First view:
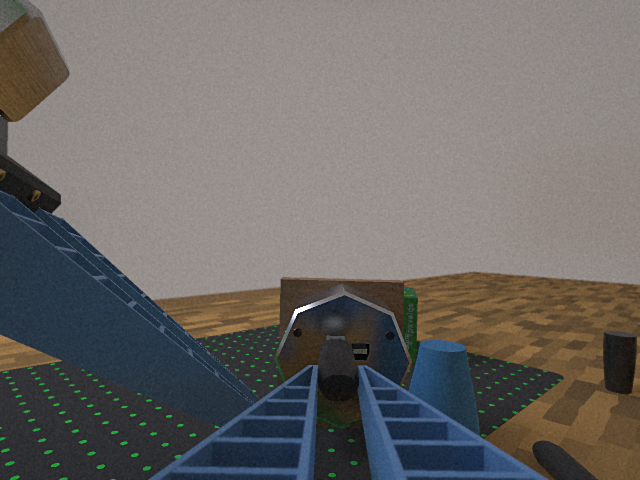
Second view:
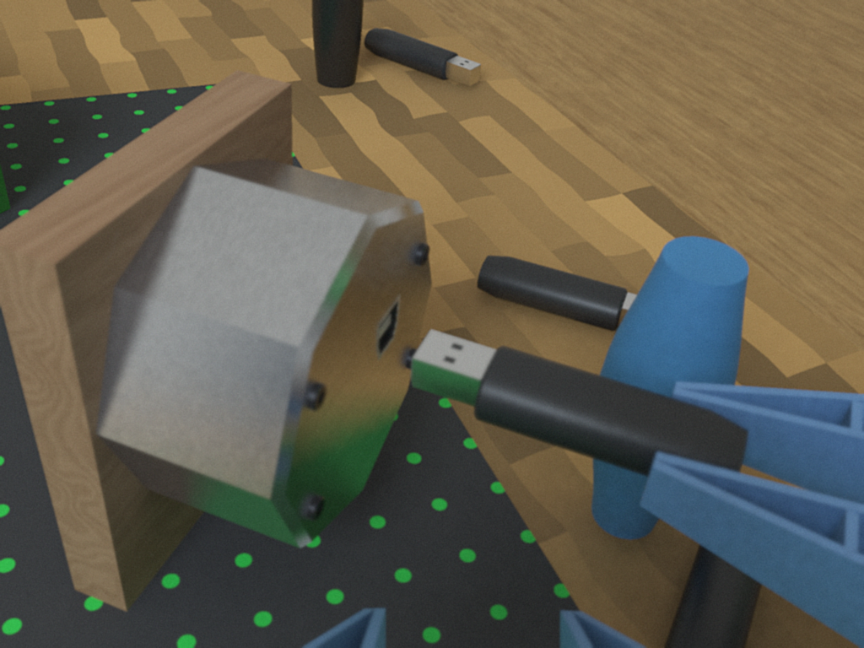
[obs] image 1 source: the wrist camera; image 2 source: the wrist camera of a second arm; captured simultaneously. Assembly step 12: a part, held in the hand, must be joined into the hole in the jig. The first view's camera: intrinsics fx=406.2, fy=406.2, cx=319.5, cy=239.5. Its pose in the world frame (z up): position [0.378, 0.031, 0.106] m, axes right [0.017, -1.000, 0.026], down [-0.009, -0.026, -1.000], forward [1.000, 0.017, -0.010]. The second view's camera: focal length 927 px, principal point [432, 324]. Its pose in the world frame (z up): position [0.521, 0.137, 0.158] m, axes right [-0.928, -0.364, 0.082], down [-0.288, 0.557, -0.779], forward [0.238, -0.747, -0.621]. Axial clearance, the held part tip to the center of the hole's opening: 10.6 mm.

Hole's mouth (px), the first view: [360, 351]
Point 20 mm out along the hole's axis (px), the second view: [491, 362]
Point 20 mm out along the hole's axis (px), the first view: [364, 365]
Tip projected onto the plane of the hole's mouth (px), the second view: [361, 340]
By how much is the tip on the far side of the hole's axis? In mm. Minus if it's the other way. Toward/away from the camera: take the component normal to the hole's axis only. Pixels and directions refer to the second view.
-13.1
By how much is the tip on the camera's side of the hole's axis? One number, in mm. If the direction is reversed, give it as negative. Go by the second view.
13.1
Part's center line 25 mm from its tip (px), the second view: [564, 406]
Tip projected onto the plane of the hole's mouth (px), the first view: [334, 337]
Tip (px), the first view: [335, 343]
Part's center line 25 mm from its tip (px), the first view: [336, 361]
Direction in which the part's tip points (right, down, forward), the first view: [0.02, -0.01, 1.00]
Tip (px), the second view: [419, 359]
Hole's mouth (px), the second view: [387, 329]
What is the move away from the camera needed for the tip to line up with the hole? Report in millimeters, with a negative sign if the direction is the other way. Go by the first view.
8.6
